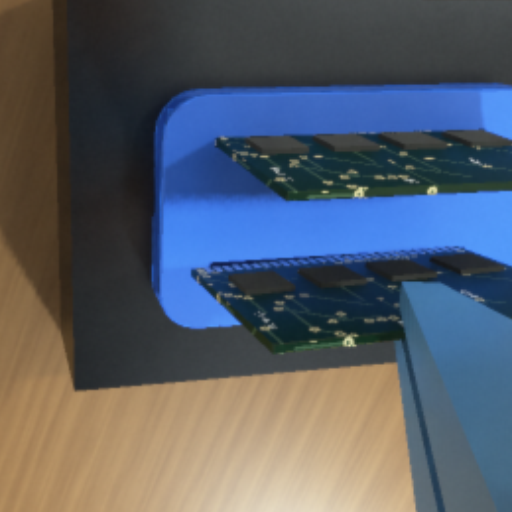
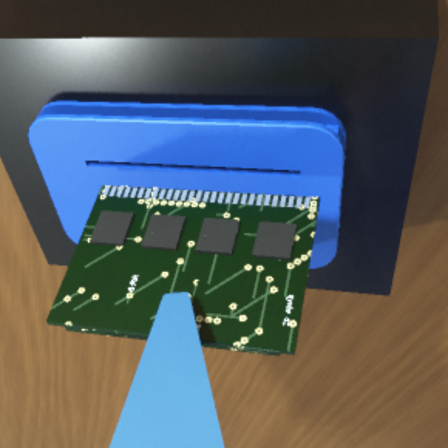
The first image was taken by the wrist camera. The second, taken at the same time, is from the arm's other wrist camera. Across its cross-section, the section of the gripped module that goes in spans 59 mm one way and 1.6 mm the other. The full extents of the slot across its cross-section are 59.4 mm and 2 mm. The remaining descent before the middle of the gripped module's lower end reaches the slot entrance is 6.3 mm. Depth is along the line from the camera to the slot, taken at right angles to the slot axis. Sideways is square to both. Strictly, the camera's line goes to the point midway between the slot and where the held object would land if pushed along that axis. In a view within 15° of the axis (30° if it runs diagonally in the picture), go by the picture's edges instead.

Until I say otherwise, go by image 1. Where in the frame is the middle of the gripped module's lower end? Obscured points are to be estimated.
(328, 260)
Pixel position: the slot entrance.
(341, 258)
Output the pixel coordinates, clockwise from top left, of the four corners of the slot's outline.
(212, 262), (462, 247), (461, 255), (211, 271)
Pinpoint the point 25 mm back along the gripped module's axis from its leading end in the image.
(390, 294)
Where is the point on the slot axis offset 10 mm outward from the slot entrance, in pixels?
(362, 276)
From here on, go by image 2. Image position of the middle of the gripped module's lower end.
(206, 192)
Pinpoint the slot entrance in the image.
(188, 168)
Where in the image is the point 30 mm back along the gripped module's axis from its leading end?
(179, 286)
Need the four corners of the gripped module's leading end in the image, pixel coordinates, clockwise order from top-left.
(105, 184), (316, 196), (316, 200), (106, 188)
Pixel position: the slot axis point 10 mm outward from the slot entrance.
(179, 193)
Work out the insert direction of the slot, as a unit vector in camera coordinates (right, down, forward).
[0.22, -0.77, 0.60]
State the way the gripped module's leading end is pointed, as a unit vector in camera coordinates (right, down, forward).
[0.22, -0.84, 0.50]
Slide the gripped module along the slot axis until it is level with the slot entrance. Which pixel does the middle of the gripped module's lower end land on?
(211, 176)
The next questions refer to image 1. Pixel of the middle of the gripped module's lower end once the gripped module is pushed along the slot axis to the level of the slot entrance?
(315, 249)
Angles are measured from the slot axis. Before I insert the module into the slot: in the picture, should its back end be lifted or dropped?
Dropped
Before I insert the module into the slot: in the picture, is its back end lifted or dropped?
Lifted
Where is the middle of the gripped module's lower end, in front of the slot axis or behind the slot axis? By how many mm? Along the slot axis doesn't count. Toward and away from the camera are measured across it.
In front, 6.2 mm
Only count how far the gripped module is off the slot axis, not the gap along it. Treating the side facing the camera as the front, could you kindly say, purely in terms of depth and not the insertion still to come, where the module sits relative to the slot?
In front of it
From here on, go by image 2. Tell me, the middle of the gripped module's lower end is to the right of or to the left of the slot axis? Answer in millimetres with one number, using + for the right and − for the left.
+6.5
